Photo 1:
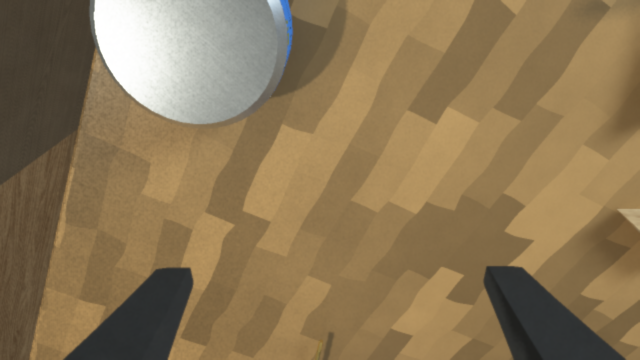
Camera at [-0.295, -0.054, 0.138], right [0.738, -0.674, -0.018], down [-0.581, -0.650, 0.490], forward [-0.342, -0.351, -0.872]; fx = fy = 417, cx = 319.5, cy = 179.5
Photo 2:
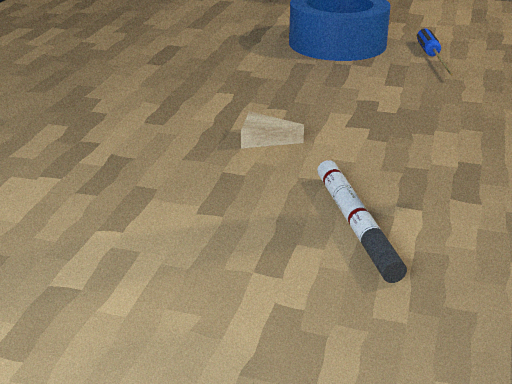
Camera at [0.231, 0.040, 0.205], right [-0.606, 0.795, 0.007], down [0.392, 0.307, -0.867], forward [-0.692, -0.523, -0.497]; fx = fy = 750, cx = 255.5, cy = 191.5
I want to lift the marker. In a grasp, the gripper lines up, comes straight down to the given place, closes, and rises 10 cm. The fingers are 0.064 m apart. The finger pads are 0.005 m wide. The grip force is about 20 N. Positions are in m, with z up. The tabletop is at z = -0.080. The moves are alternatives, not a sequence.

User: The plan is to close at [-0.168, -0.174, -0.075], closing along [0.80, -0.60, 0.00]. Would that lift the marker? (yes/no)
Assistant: yes

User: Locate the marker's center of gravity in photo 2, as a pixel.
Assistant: [357, 215]

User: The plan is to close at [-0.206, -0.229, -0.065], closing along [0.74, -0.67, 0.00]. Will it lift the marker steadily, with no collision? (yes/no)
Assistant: no

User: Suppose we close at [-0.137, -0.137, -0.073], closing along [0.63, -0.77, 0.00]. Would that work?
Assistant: Yes.

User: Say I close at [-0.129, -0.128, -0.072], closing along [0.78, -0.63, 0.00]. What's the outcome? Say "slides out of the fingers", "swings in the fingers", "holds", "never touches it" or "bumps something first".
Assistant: holds

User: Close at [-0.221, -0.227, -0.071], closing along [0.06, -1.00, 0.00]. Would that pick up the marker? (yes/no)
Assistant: no

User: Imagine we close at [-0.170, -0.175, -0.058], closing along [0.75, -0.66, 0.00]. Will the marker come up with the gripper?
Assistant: No

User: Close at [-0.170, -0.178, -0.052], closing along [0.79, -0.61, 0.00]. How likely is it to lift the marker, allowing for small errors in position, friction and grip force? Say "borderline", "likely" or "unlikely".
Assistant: unlikely

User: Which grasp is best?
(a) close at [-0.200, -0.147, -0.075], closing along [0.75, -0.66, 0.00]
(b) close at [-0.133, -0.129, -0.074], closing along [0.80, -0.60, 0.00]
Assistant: (b)

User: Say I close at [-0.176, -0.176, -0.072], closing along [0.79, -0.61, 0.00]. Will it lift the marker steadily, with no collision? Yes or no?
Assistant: Yes

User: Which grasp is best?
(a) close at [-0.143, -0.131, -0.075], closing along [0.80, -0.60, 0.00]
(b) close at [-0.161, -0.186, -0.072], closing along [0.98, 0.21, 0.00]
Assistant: (a)
